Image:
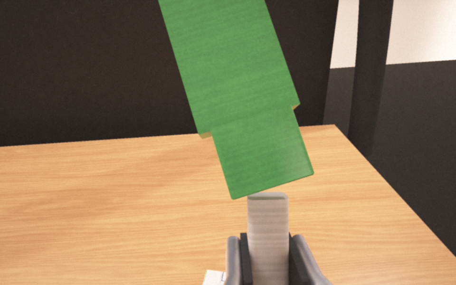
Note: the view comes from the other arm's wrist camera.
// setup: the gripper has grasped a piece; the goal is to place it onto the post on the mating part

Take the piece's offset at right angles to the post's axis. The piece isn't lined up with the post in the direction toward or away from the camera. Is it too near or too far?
Too near

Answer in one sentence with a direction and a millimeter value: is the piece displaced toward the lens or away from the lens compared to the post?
It is displaced 8.8 mm toward the lens.

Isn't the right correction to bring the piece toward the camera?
No

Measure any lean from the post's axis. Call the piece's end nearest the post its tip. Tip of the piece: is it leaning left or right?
Right.

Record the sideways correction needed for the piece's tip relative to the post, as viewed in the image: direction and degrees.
Left, 17.2°

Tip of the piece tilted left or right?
Right

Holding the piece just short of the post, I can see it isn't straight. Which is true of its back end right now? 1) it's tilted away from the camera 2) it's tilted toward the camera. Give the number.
1

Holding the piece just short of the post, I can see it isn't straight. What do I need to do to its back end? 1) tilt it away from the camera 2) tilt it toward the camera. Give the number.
2
